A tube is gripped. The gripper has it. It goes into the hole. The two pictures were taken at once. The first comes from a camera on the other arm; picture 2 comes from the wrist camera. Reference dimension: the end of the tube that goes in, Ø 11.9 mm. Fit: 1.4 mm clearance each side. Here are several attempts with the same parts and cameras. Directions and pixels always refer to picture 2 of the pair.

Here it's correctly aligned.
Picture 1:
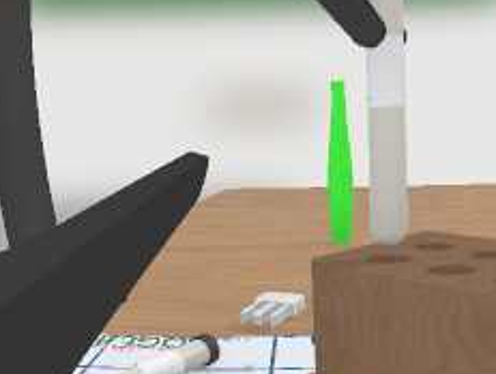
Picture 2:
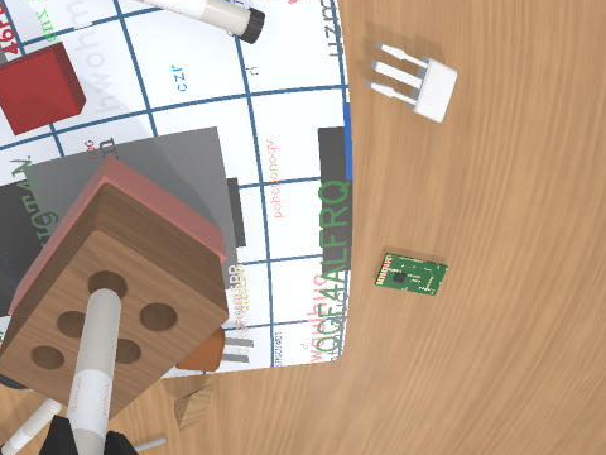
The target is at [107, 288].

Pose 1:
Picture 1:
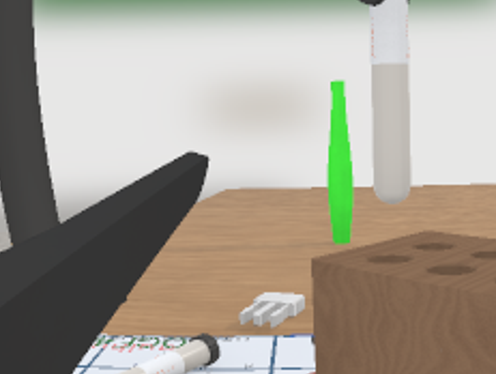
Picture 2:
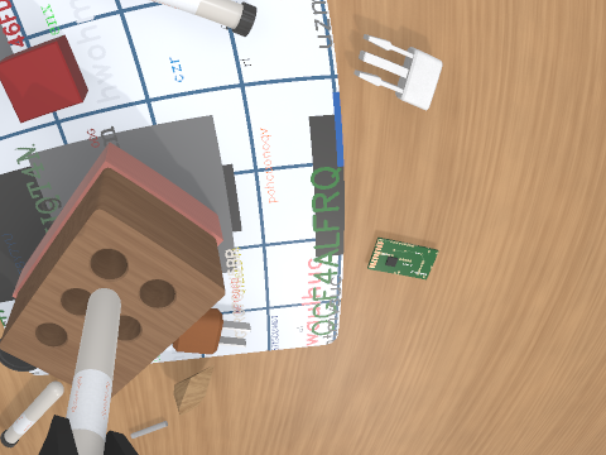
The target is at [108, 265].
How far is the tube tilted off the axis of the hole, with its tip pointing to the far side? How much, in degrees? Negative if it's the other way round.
0
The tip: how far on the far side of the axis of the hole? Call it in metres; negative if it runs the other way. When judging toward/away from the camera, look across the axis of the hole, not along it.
0.0011
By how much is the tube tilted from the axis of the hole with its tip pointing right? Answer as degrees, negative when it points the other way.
0
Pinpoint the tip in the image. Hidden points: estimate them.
[106, 294]

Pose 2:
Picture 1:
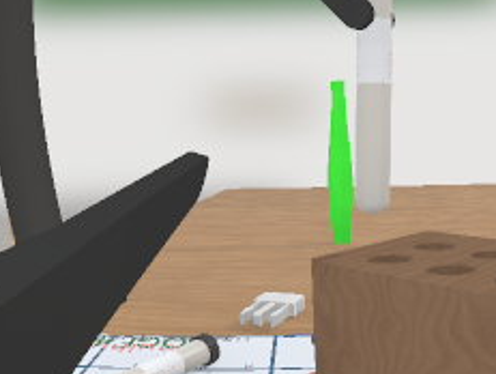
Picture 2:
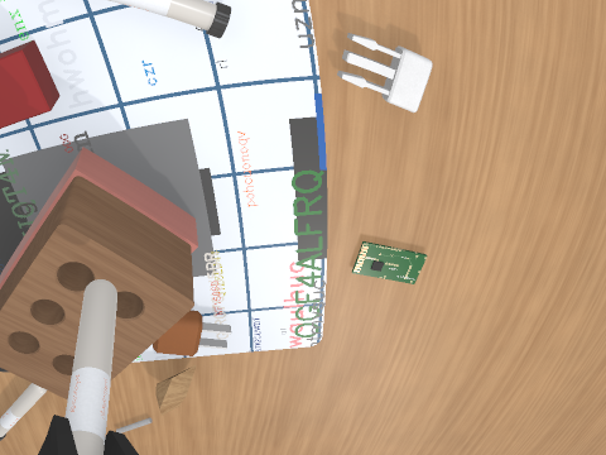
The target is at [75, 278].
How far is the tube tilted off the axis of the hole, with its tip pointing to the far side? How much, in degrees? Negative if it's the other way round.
-1
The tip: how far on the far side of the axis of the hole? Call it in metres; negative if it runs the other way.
-0.0095
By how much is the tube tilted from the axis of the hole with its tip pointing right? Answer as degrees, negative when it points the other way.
-2
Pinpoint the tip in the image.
[101, 285]

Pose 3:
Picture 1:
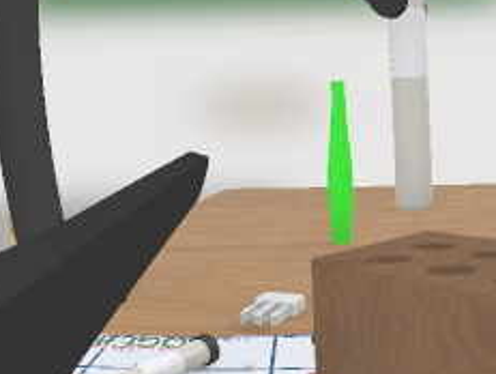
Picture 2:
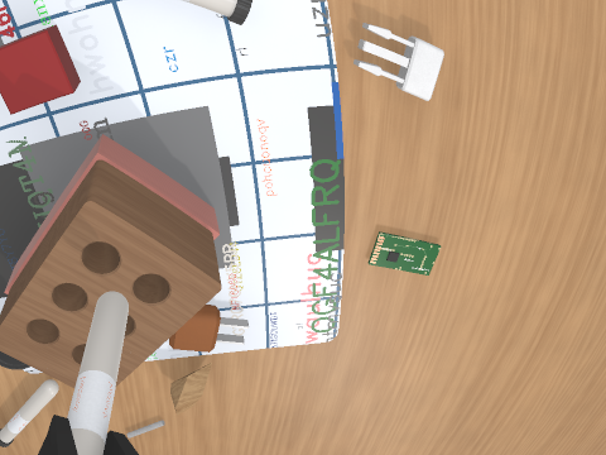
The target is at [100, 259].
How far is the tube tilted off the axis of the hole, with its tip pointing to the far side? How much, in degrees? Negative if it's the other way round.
1
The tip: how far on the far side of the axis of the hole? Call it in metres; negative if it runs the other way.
0.0069
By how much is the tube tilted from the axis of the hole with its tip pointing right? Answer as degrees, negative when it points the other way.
3
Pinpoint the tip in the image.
[114, 298]
